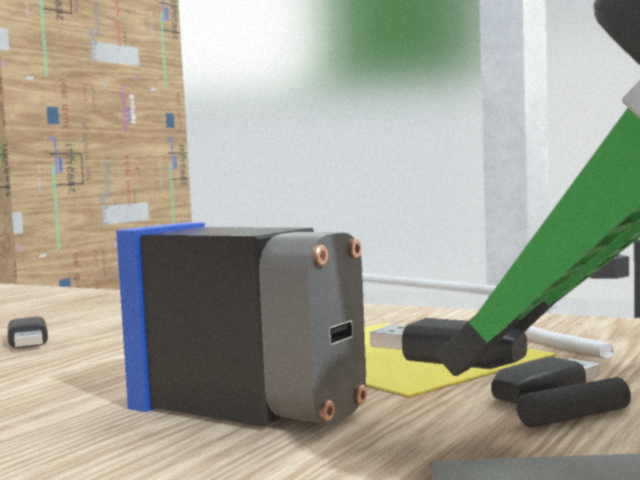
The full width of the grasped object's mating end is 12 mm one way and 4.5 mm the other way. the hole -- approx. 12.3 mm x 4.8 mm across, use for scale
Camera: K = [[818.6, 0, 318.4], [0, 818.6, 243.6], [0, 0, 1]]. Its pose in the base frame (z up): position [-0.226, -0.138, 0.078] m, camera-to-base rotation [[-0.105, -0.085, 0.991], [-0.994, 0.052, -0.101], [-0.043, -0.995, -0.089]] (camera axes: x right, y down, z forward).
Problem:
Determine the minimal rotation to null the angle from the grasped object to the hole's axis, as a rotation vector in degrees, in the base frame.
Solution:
[0, 0, 0]
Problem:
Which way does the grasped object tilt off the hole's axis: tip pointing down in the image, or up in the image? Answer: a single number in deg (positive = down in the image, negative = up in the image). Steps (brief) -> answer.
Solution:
Tip at (379, 335)
30 mm back along its center line: (474, 343)
If it were straight, that would be at (474, 343)
The difference has a component of 0.0 px up in the image
At about 3.67 px/mm, that's 0.0 / 3.67 = 0.0 mm
Its tail end leans asin(0.0 / 30) = 0° that way
Answer: 0
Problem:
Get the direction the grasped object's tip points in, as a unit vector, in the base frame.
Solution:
[0.64, 0.77, 0.00]
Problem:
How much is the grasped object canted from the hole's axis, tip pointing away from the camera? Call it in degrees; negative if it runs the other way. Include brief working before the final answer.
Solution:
Tip at (379, 335)
30 mm back along its center line: (474, 343)
If it were straight, that would be at (474, 343)
The difference has a component of 0.0 px away from the camera
At about 1.46 px/mm, that's 0.0 / 1.46 = 0.0 mm
Its tail end leans asin(0.0 / 30) = 0° that way
Answer: 0
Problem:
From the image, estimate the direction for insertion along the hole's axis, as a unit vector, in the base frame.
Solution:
[0.64, 0.77, 0.00]
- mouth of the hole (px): (341, 332)
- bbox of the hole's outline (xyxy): [329, 321, 352, 344]
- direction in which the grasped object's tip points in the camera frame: [-0.83, -0.01, 0.56]
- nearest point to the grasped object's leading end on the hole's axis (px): (379, 335)
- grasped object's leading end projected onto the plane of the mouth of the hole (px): (341, 332)
